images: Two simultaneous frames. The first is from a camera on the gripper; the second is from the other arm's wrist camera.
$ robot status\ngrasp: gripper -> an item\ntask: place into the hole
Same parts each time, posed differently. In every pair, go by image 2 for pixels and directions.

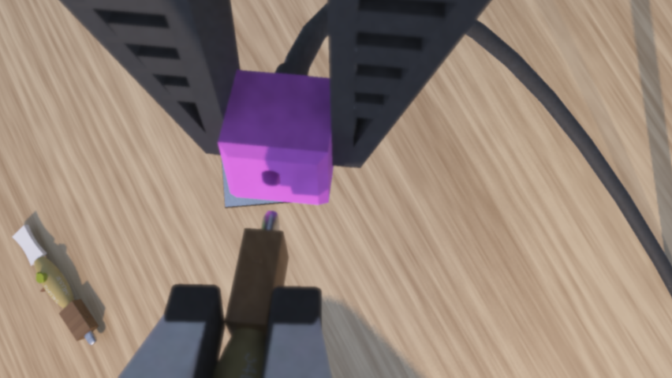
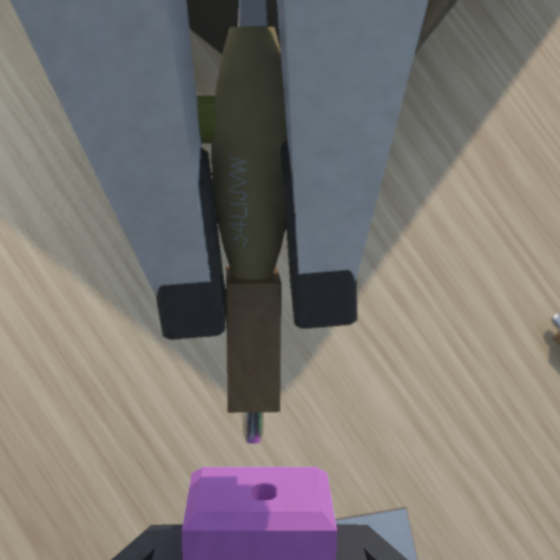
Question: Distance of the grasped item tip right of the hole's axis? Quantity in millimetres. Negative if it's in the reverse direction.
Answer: -1.2
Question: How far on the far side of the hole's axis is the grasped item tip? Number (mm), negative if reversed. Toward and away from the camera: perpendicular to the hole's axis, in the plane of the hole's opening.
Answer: 0.4
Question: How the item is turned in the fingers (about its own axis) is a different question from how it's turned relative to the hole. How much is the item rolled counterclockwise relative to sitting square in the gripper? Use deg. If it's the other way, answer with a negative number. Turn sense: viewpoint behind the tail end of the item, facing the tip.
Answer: 2
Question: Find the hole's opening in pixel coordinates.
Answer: (263, 491)
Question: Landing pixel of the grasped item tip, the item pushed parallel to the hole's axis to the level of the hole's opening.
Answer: (252, 489)
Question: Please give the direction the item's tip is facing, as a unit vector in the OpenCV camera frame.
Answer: [0.00, 0.95, 0.30]

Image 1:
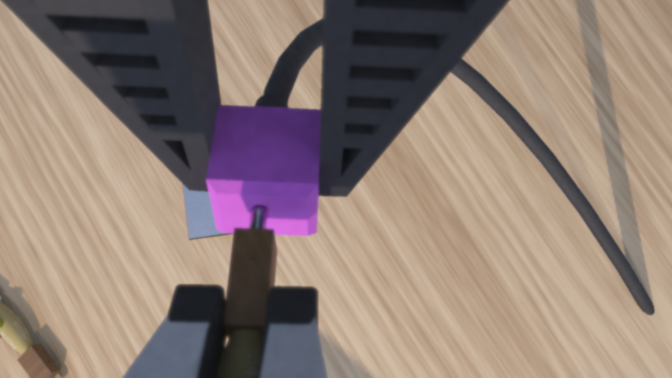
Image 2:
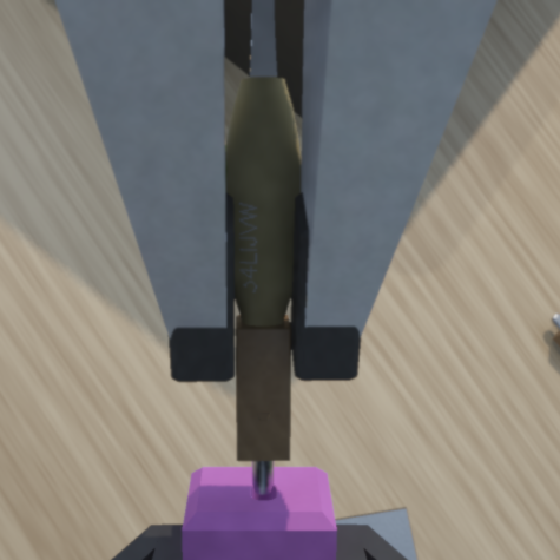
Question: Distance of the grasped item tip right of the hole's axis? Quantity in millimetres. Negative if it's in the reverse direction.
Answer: -0.1
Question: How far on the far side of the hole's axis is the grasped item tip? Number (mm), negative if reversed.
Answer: -2.9
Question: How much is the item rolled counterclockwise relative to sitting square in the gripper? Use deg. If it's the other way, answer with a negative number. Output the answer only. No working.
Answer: -1
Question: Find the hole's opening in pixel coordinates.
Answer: (263, 491)
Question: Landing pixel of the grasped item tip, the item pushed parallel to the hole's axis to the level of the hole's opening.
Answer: (262, 502)
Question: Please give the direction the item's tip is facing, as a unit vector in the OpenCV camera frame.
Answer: [0.00, 0.98, 0.21]

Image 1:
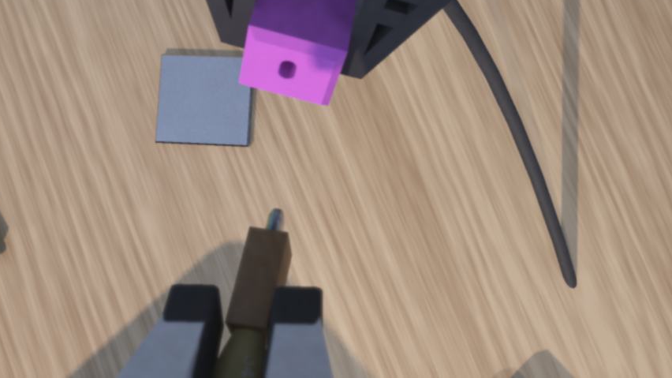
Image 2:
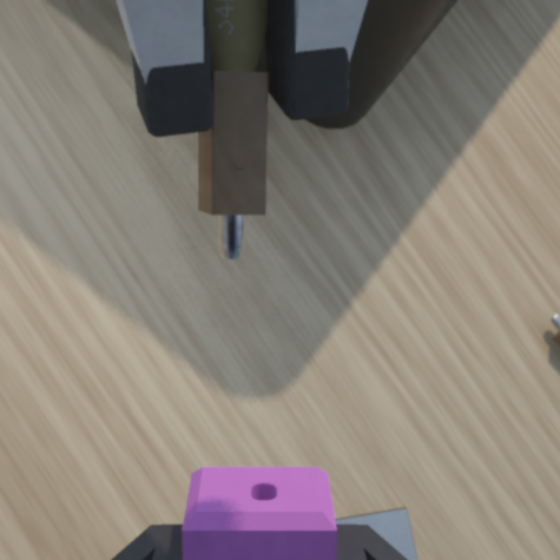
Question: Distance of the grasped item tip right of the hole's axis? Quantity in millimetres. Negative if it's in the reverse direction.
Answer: -3.5
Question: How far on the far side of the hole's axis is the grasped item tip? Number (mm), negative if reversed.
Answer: 2.1
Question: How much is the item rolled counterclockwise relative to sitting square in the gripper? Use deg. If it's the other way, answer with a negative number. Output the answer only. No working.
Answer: 1
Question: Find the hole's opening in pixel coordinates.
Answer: (263, 491)
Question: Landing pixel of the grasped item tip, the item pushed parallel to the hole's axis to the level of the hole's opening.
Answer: (232, 483)
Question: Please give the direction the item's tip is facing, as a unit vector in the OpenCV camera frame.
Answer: [-0.01, 0.98, 0.21]

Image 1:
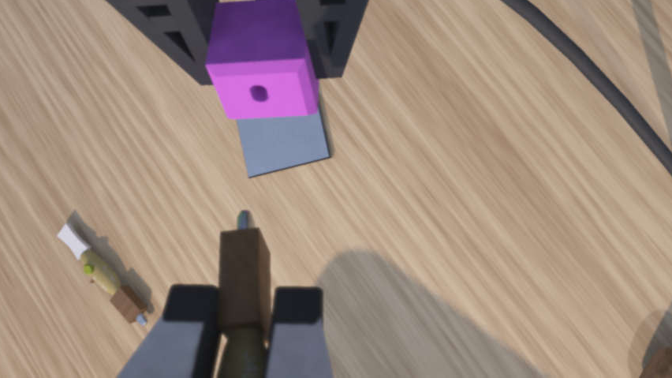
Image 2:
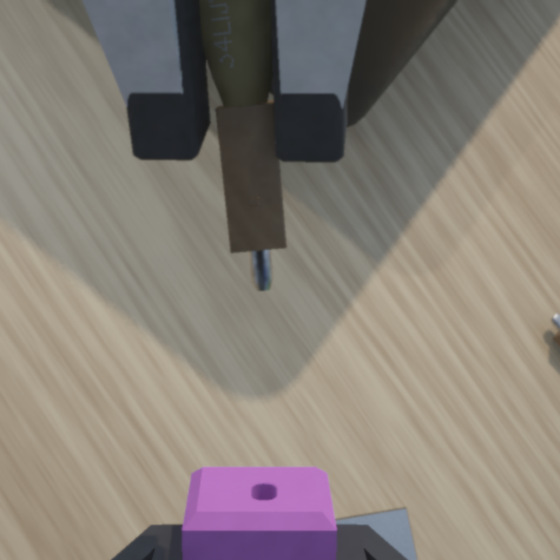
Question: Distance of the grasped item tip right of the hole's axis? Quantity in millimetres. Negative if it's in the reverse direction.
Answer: -0.1
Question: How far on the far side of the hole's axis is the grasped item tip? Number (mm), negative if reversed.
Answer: -0.2
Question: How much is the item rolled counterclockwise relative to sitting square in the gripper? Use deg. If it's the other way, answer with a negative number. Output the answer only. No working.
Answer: 7
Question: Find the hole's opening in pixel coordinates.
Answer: (263, 491)
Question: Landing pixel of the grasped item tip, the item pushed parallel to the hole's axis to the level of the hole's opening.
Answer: (262, 491)
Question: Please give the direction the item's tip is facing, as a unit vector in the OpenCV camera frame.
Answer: [0.09, 0.95, 0.30]

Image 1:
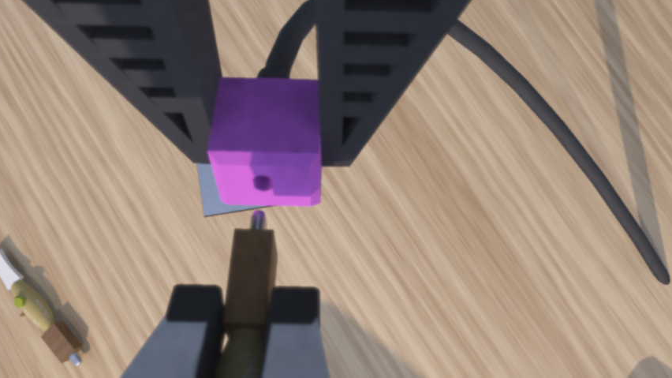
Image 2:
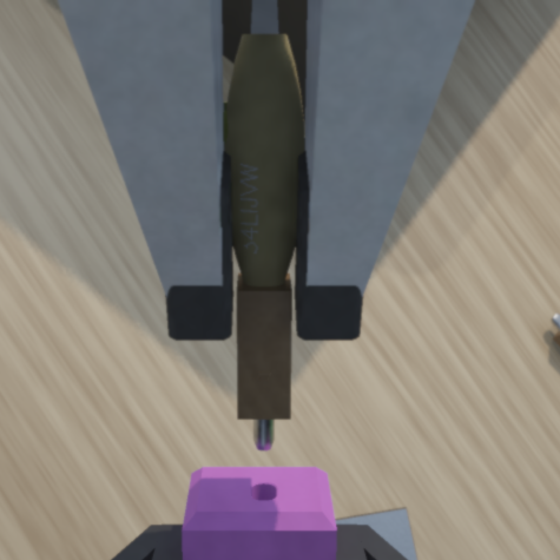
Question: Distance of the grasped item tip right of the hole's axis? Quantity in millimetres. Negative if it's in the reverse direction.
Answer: 0.0
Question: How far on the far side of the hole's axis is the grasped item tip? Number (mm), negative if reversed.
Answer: 0.0
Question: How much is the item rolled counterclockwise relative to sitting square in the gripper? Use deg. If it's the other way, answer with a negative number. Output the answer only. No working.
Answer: 0
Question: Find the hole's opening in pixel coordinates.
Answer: (263, 491)
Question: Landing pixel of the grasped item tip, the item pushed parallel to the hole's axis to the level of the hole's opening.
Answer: (263, 491)
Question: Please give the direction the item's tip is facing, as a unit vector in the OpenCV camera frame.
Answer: [0.00, 0.95, 0.30]

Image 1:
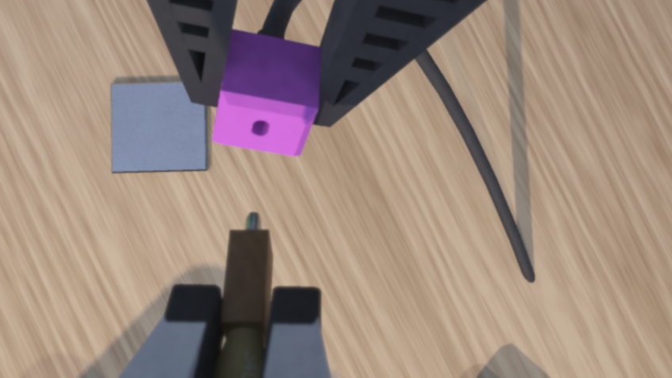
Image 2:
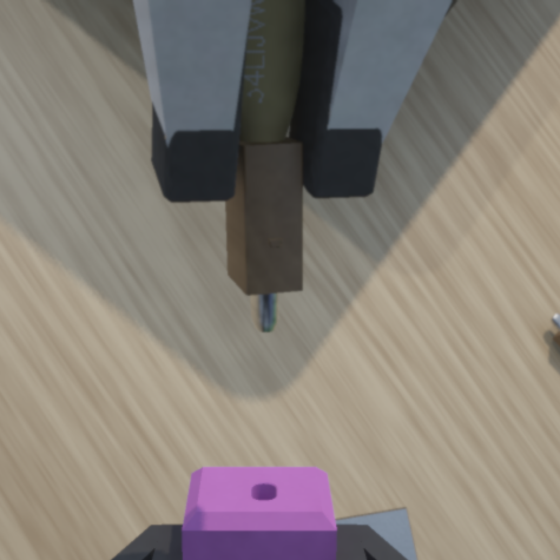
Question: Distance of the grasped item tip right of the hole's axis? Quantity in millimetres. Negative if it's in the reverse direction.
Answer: 0.1
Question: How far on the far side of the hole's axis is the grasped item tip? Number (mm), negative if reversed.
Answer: -4.9
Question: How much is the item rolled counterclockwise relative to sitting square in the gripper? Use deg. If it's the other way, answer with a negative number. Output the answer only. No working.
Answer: 0
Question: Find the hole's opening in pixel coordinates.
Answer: (263, 491)
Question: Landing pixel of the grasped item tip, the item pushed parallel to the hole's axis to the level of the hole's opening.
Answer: (264, 511)
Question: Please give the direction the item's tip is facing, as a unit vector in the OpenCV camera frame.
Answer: [0.02, 0.94, 0.33]
